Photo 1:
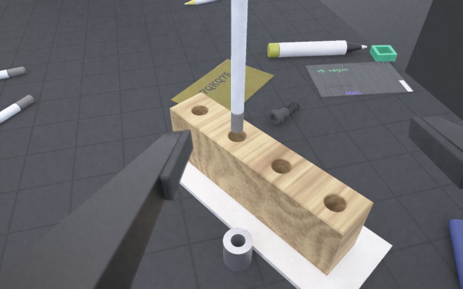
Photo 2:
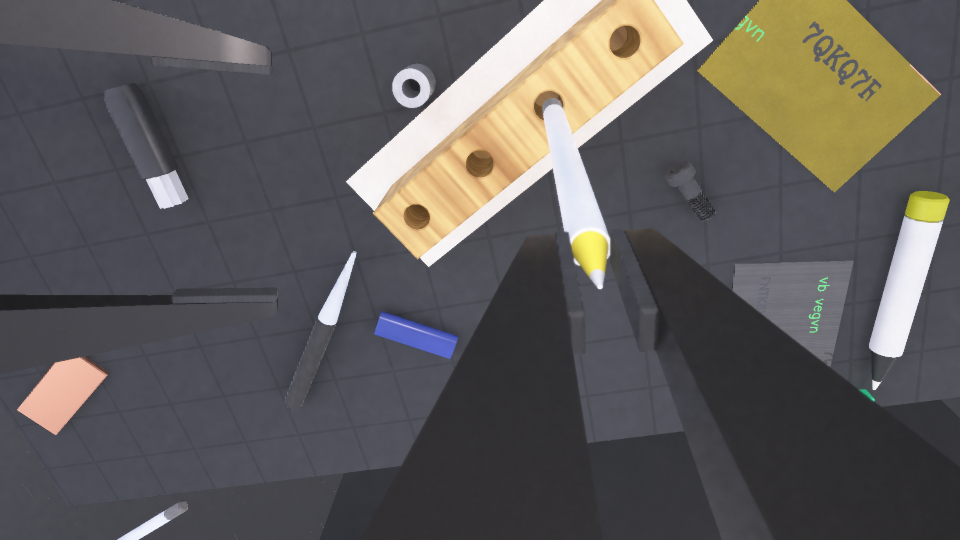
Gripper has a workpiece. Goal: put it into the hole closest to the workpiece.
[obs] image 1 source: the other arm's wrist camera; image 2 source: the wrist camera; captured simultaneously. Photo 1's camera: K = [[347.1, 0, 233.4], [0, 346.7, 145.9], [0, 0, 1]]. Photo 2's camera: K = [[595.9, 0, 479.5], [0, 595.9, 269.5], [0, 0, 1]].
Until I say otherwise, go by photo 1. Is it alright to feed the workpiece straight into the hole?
Yes. It's lined up and straight, so push it straight in.
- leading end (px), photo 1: (237, 130)
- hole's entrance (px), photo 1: (237, 135)
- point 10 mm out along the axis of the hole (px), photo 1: (237, 121)
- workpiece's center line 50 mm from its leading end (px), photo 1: (238, 51)
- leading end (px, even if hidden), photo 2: (551, 107)
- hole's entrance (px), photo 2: (548, 106)
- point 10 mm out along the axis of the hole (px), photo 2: (549, 111)
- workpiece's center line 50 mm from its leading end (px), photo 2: (560, 138)
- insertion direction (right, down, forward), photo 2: [0.06, -0.42, 0.90]
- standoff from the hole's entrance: 3 mm
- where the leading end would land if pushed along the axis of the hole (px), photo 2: (551, 106)
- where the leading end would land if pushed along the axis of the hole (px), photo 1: (236, 134)
